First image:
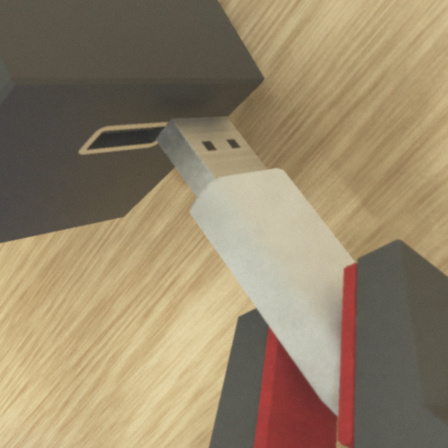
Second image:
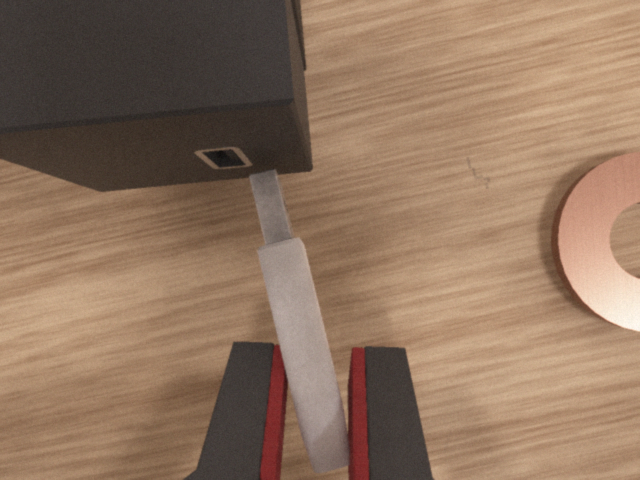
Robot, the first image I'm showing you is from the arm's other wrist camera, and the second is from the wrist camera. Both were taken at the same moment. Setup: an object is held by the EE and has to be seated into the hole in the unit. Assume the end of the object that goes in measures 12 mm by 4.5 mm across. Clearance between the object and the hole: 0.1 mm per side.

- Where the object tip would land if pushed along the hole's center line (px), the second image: [264, 164]
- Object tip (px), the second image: [265, 177]

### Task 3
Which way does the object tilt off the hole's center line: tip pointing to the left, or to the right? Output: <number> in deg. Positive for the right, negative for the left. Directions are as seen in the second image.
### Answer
-8

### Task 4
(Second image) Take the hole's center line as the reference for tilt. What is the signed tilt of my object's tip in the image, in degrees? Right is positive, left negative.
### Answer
-8°

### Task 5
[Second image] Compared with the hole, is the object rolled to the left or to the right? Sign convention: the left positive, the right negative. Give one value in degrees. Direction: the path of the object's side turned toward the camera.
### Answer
-2
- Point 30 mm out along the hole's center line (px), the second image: [240, 345]
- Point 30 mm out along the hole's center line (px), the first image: [226, 322]
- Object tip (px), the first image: [192, 126]
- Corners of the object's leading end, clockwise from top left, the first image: [170, 117], [226, 115], [211, 135], [154, 139]

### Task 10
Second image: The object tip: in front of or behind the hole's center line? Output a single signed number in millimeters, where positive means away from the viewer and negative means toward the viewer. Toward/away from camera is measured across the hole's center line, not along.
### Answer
5.8

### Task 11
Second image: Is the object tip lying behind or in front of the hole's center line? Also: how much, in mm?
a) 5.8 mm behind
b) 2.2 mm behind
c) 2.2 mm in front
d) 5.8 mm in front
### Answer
a
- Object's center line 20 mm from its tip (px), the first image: [269, 231]
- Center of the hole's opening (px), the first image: [129, 137]
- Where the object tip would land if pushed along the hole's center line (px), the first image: [184, 113]
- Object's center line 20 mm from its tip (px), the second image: [292, 289]
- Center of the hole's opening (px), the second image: [225, 158]

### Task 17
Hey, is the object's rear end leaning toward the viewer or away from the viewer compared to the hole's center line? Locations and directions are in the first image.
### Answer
Toward

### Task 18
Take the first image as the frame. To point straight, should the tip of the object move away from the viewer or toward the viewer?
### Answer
toward
